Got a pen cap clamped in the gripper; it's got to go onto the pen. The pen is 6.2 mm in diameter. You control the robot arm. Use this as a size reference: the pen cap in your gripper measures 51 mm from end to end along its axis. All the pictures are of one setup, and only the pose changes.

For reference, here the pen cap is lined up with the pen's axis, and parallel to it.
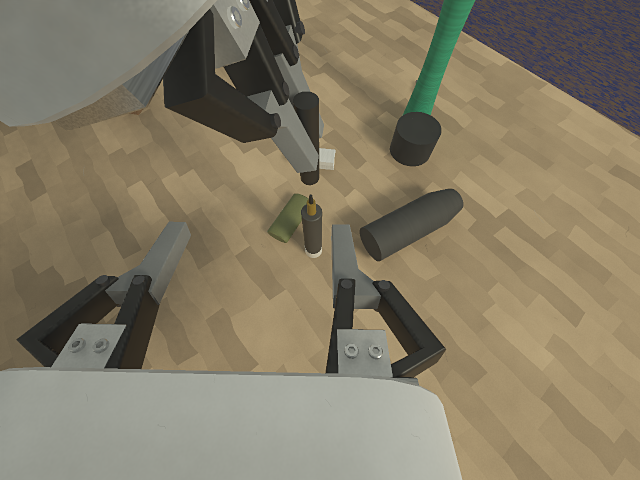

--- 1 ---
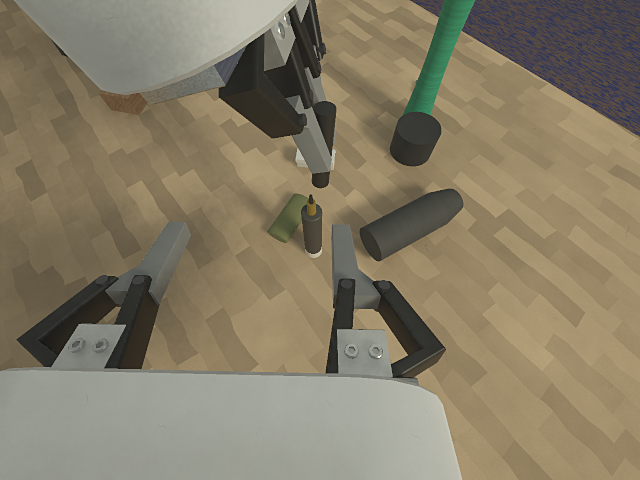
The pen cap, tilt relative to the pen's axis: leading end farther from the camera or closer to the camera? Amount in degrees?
5° closer
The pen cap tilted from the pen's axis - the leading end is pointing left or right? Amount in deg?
3° left
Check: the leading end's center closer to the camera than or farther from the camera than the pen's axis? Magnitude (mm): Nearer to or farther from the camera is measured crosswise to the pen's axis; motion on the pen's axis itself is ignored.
6.8 mm farther
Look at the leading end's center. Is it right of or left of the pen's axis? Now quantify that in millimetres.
5.9 mm right
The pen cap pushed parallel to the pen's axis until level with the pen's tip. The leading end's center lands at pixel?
[320, 186]
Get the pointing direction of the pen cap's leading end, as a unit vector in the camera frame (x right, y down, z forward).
[-0.03, 0.51, 0.86]

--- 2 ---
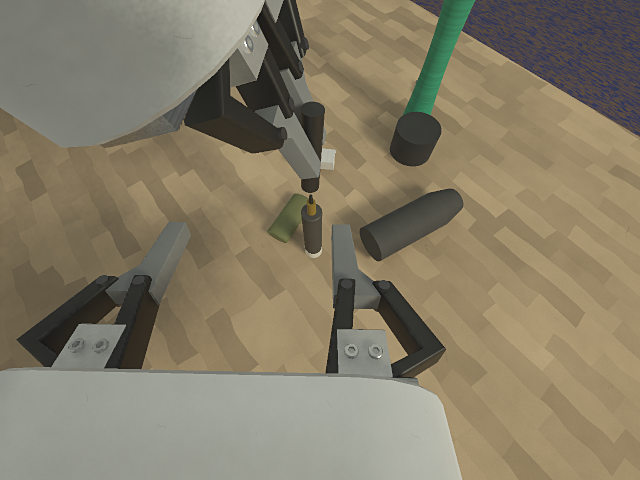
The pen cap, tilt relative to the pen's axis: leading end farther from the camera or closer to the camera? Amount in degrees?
5° closer
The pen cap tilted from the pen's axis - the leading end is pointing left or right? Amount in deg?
3° left
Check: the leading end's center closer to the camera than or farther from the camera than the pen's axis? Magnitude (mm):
0.0 mm
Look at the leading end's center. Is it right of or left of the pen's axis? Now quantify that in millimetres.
0.1 mm left
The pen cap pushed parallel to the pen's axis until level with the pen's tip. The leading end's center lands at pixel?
[310, 195]
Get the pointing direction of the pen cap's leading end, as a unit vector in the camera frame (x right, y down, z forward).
[-0.04, 0.51, 0.86]

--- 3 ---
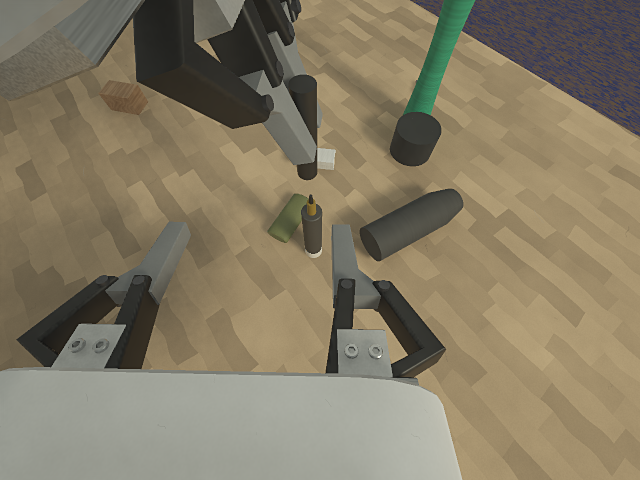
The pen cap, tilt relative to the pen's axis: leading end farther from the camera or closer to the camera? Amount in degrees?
1° closer
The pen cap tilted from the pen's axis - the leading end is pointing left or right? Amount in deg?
0°
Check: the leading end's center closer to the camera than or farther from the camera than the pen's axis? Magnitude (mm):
3.7 mm closer
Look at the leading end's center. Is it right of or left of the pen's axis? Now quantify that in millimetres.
1.1 mm left
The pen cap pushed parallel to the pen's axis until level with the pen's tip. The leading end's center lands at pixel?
[309, 200]
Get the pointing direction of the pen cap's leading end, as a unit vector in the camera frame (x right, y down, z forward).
[0.01, 0.45, 0.89]

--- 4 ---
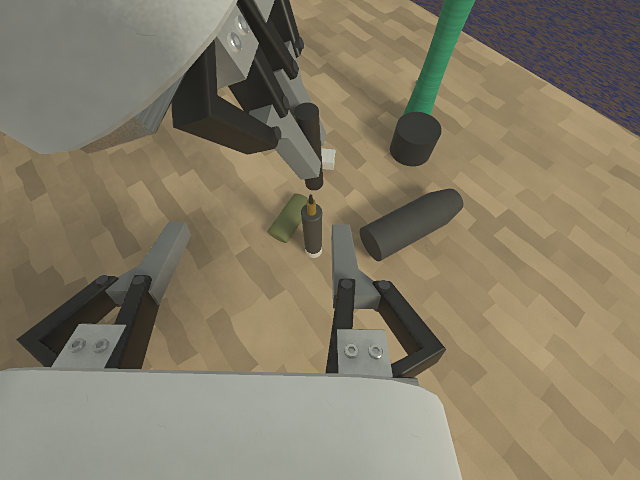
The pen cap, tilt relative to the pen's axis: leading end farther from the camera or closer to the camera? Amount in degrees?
0°
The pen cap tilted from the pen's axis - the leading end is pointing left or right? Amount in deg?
3° right
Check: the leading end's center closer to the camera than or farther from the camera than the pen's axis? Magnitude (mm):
0.6 mm farther
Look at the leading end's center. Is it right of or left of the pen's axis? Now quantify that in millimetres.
2.4 mm right
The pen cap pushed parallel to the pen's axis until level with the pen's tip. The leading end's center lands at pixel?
[314, 194]
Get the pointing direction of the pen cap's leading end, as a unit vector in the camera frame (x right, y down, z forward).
[0.06, 0.44, 0.90]

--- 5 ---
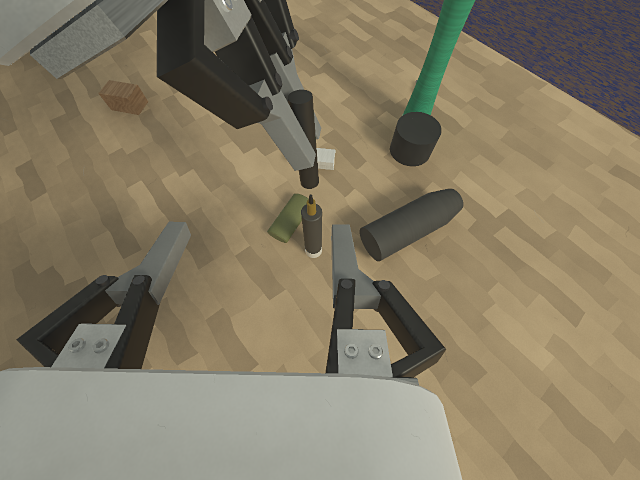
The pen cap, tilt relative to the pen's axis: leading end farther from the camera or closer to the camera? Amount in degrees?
8° closer
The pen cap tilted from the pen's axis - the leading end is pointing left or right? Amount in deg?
2° right
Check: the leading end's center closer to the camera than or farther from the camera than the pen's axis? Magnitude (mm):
1.3 mm closer
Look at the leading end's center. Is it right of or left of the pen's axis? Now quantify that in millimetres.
0.2 mm left
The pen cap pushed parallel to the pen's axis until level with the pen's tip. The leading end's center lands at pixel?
[310, 197]
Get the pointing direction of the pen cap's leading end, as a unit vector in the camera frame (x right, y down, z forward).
[0.06, 0.56, 0.83]

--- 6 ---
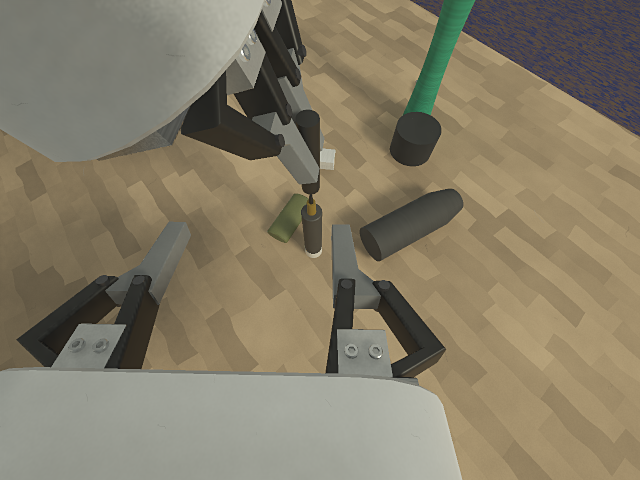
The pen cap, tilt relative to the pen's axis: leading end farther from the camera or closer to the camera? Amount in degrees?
0°
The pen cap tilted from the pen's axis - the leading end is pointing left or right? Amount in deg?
0°
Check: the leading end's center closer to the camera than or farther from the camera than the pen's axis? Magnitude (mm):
0.1 mm closer
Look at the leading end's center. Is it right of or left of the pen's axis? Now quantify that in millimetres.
0.3 mm right
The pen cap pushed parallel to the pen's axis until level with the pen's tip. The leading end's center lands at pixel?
[311, 195]
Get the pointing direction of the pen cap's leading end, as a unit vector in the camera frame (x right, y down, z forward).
[0.01, 0.44, 0.90]

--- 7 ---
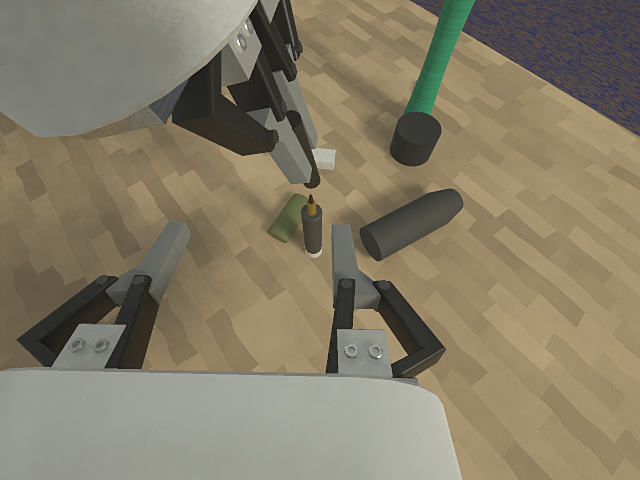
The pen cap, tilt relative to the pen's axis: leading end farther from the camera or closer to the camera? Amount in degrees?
5° farther
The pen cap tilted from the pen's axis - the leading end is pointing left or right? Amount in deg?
10° right
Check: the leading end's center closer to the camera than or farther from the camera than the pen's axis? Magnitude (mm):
3.3 mm farther
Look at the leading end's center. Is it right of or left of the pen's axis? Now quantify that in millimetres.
1.1 mm right
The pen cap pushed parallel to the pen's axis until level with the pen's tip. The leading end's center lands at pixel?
[312, 190]
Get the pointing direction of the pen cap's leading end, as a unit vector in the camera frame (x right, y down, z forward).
[0.18, 0.34, 0.92]
